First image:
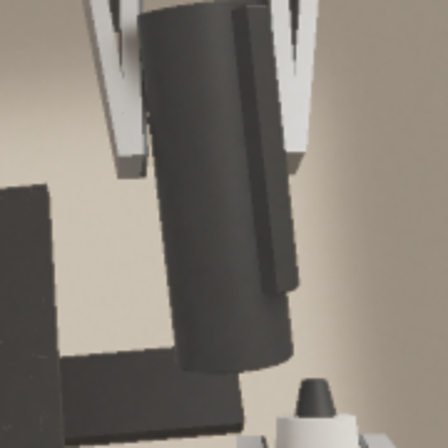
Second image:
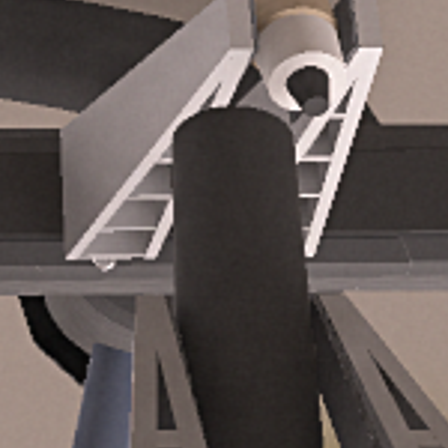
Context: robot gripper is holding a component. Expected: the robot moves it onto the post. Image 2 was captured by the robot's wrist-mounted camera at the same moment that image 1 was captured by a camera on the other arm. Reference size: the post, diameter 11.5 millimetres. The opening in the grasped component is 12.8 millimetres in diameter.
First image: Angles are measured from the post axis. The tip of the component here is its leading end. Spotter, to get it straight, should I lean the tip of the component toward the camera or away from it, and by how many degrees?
Toward the camera, 12°
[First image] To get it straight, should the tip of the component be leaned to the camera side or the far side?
Lean it 12° to the camera side.
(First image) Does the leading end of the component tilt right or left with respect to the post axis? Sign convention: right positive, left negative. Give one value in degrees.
+4
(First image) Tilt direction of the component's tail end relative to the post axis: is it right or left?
Left
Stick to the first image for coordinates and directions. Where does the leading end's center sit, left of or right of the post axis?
Left
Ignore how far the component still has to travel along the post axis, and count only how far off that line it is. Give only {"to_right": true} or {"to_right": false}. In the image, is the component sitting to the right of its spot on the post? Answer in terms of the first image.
{"to_right": false}
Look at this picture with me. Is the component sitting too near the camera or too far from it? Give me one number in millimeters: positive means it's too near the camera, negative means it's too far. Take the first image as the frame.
+4.9 mm
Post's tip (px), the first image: (314, 379)
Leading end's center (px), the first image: (234, 359)
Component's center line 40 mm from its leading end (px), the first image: (201, 58)
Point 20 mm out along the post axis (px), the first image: (307, 231)
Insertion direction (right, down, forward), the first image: [0.02, 0.99, -0.12]
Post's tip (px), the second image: (315, 107)
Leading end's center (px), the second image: (232, 140)
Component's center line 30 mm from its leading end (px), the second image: (244, 357)
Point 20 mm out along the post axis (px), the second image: (355, 222)
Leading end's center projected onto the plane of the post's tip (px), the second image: (228, 125)
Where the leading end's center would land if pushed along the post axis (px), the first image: (235, 381)
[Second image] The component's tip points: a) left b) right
b
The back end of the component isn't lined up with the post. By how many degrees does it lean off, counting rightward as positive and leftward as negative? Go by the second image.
-9°
